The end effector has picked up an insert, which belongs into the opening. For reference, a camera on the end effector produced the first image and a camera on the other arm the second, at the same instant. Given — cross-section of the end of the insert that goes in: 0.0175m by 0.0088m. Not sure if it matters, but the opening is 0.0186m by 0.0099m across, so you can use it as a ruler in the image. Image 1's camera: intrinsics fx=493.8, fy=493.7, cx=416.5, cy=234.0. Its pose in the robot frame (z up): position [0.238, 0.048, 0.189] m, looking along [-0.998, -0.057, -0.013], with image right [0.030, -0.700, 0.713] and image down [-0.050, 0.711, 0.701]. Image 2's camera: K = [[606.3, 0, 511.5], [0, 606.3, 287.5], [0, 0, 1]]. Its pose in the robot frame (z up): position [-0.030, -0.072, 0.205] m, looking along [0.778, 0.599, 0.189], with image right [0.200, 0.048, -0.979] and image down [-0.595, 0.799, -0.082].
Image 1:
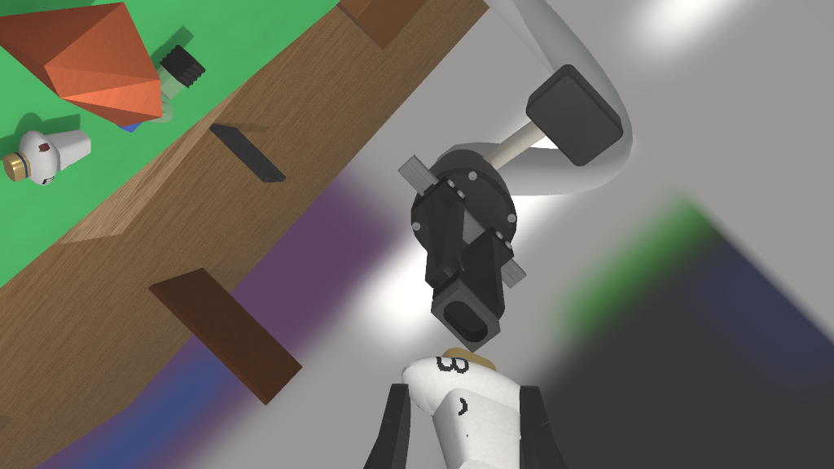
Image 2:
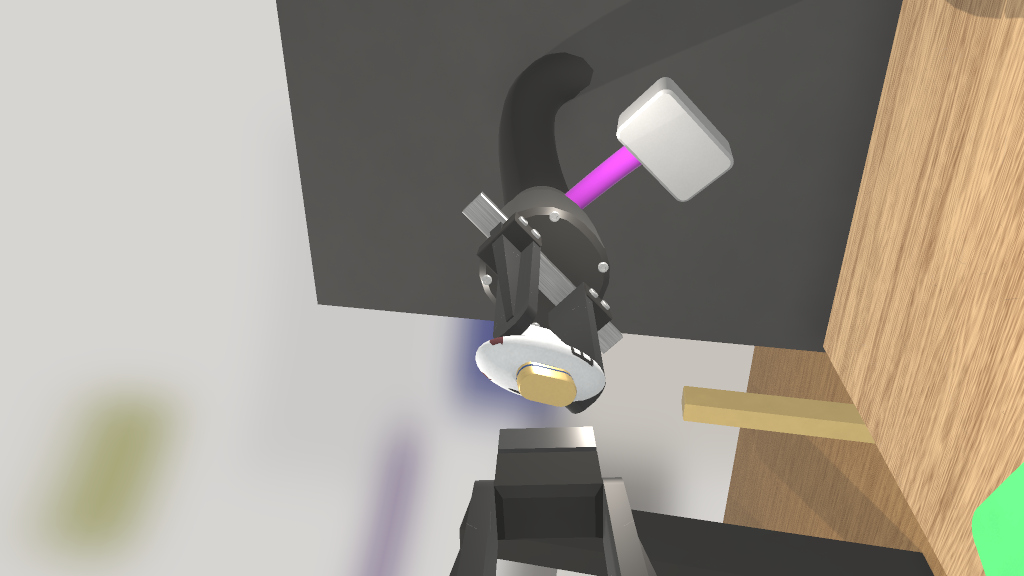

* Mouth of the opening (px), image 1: (465, 321)
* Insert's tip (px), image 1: (468, 364)
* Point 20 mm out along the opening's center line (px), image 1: (466, 352)
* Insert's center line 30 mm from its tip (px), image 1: (479, 443)
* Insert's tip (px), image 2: (548, 390)
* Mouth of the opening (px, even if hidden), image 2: (547, 452)
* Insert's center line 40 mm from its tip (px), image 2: (531, 338)
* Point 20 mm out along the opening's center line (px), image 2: (545, 411)
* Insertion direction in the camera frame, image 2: [-0.03, 0.30, -0.95]
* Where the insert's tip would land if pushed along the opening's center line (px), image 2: (550, 446)
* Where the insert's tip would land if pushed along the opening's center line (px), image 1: (466, 317)
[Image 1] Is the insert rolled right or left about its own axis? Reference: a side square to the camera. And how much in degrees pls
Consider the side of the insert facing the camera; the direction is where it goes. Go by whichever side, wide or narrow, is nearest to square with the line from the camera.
Right, 36°
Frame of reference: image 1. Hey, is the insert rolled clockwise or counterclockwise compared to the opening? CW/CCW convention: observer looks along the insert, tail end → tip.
Counterclockwise
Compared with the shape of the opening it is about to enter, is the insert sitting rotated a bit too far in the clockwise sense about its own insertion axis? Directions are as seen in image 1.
No
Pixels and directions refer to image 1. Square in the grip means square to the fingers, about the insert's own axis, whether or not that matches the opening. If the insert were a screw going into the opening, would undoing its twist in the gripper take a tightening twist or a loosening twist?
It would take a loosening twist of 29 degrees.
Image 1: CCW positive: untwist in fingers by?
+29°
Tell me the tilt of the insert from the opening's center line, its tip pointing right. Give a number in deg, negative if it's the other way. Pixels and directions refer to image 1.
-4
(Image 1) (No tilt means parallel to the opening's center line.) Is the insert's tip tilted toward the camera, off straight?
Yes.
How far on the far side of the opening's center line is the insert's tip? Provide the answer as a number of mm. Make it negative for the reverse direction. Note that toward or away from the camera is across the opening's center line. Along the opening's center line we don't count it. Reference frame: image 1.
-1.7
